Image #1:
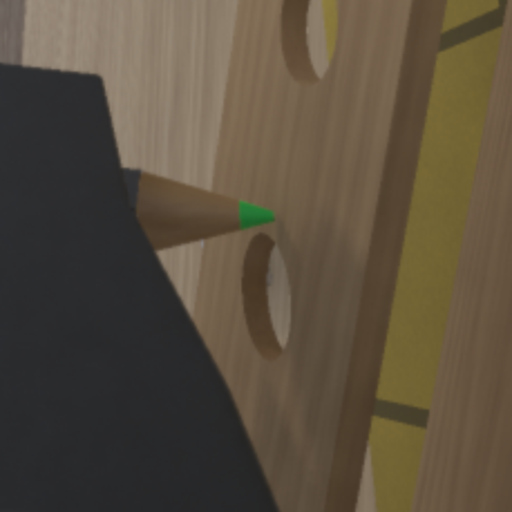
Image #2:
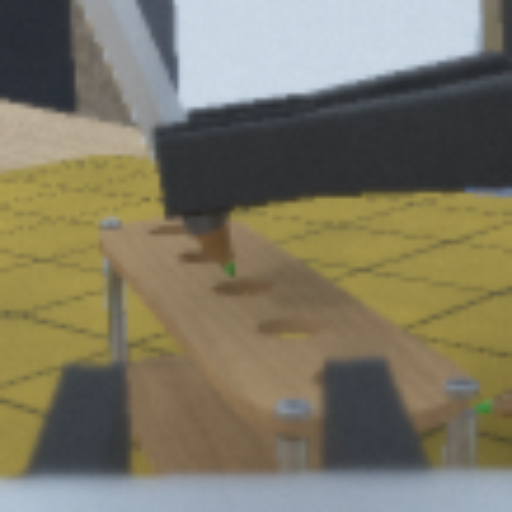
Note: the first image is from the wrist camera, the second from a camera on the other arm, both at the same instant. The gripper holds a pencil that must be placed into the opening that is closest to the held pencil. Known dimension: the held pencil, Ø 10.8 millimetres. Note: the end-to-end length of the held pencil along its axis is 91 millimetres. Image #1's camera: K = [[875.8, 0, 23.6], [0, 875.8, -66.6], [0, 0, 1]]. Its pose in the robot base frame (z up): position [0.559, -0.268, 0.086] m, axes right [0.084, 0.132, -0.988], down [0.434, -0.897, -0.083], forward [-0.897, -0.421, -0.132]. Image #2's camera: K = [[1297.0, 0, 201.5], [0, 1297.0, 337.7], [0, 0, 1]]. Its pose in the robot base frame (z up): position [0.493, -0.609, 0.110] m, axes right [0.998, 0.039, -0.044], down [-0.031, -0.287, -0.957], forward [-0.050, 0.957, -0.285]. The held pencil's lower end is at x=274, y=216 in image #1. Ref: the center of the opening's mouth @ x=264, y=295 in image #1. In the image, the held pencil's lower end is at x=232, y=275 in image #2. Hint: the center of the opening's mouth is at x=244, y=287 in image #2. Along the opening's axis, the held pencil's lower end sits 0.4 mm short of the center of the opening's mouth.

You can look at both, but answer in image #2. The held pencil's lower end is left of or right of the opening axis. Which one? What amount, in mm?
Left, 2 mm
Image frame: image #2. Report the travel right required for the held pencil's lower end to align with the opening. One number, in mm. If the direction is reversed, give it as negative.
2
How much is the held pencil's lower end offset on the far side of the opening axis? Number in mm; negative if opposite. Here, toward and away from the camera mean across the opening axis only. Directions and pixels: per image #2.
9
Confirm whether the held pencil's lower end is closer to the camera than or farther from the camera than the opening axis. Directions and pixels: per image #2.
Farther
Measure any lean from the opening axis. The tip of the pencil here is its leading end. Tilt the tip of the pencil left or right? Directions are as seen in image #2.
Left
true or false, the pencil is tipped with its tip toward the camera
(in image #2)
false
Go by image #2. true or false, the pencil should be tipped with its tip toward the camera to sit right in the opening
true
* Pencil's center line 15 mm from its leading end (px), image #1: x=142, y=212
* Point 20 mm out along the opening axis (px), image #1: x=94, y=290
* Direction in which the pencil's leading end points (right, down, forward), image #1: [0.95, -0.06, -0.30]
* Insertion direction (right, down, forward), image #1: [0.99, 0.08, 0.13]
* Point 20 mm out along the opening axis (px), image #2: x=240, y=193
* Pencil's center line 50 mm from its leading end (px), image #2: x=141, y=76
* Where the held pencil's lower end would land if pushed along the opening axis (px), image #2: x=232, y=277
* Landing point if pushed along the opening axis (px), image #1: x=277, y=216
